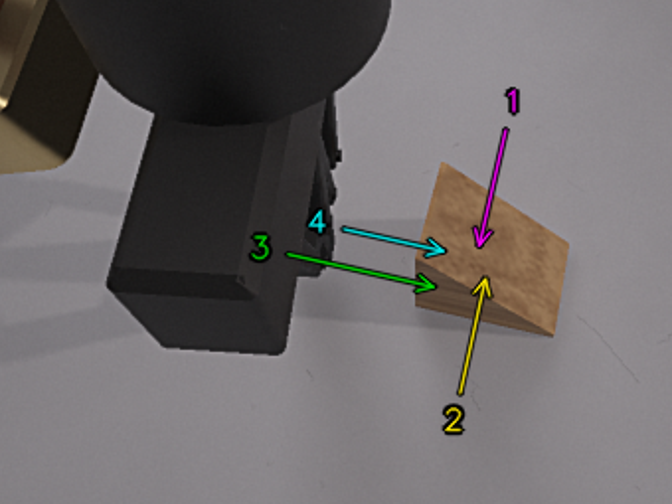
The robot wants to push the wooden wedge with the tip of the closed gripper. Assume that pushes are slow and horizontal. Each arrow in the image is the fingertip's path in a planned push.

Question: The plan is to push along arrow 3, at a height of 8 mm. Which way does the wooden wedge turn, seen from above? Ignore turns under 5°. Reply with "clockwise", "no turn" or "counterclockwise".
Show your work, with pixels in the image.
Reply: The push goes from (287, 254) to (433, 286).
In the image, it goes mostly right.
The center of mass is at (476, 255). Projected to the push's height, it's at (475, 262).
The push's line passes below the center of mass.
Pushing right, below the center of mass, turns it counterclockwise.
Answer: counterclockwise
